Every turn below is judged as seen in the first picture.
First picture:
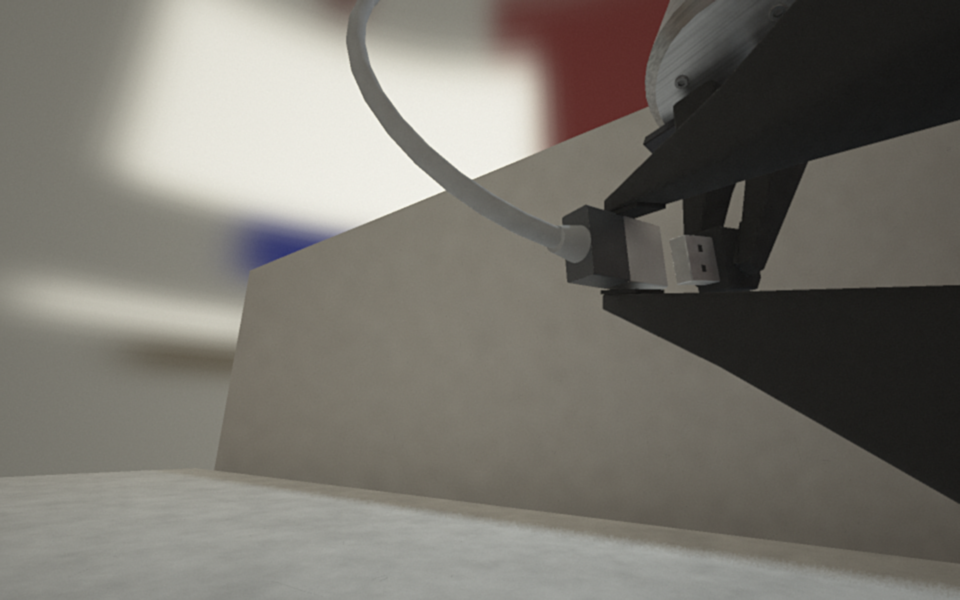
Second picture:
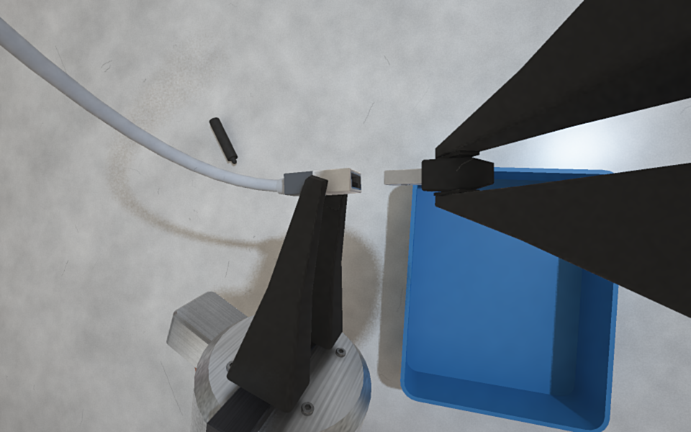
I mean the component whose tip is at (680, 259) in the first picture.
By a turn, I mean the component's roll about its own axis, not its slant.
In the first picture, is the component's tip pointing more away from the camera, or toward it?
Toward
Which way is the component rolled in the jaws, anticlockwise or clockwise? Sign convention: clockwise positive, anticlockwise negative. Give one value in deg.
+2.6
